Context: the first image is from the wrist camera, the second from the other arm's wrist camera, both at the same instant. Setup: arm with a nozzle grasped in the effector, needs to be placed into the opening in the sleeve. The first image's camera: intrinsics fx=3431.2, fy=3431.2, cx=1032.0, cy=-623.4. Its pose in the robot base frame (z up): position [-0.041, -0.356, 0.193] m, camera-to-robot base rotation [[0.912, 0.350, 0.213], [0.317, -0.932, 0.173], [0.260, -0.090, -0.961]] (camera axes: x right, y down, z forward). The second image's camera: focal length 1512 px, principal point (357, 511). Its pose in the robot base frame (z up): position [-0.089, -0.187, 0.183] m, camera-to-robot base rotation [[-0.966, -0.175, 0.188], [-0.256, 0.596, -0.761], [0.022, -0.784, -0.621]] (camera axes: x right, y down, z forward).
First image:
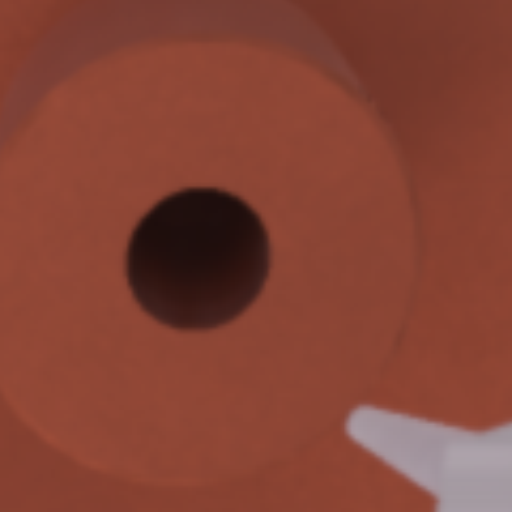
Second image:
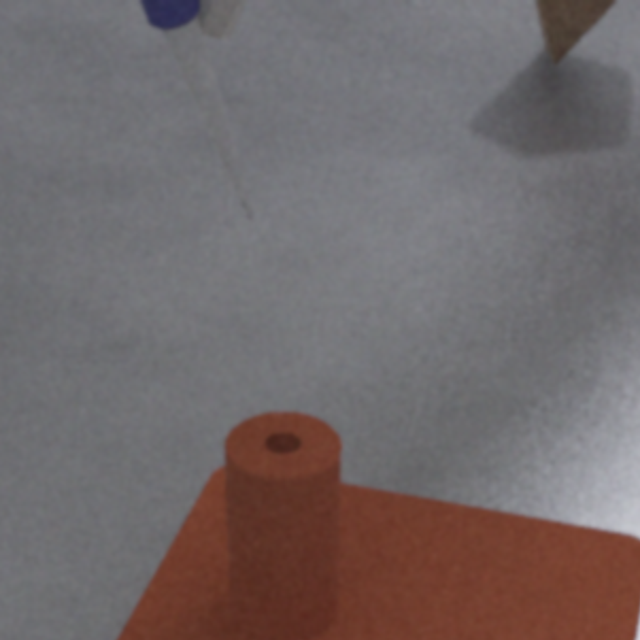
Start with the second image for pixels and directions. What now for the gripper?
Tilt the nozzle's rear end 17.5 degrees right, pivoting on its tip. Shift the nozzle 4.0 mm right and 1.1 mm away from the camera. Then guide it straight in.
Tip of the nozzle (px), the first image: (363, 424)
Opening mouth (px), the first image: (198, 259)
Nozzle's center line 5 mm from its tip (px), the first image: (424, 451)
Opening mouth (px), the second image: (282, 443)
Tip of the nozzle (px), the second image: (252, 219)
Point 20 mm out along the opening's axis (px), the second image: (281, 337)
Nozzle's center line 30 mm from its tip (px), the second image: (180, 26)
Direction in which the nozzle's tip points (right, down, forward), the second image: [0.28, 0.73, 0.62]
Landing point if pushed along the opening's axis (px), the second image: (258, 447)
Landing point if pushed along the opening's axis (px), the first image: (295, 232)
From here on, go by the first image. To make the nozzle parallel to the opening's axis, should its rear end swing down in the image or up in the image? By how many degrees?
Down, 0.6 degrees
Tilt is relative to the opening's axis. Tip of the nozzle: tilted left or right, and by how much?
Left by 17.5°
